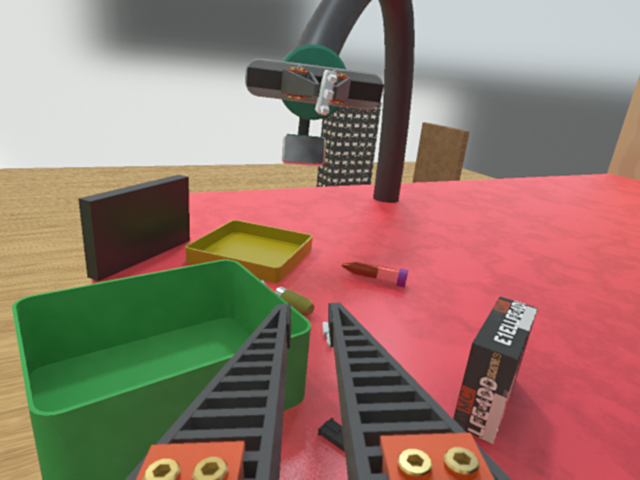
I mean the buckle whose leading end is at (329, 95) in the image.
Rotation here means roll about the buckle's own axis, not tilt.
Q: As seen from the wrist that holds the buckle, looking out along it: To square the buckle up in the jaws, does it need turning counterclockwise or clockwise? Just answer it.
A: Clockwise
